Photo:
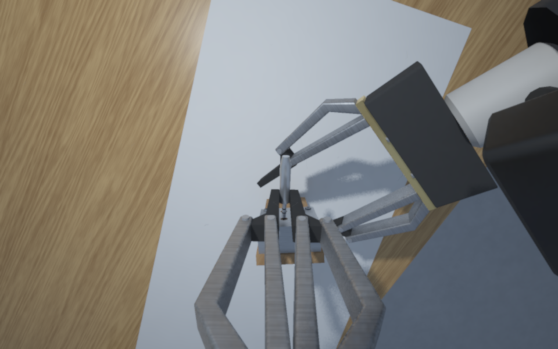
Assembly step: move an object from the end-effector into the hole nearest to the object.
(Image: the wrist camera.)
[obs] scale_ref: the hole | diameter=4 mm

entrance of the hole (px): (284, 218)
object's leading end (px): (283, 217)
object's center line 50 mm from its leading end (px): (285, 158)
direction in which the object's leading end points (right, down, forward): [-0.02, 0.93, 0.35]
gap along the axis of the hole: 3 mm
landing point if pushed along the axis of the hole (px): (284, 220)
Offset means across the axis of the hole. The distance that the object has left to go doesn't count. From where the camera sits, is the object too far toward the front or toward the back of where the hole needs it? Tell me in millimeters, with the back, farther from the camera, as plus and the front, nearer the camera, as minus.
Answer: -3 mm
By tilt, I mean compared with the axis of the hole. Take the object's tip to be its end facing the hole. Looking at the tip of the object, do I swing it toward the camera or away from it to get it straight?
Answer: Toward
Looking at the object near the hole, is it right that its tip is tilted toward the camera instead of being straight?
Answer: No
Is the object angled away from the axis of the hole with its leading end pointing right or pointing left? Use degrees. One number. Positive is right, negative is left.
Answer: -4.1
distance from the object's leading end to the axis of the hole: 3 mm
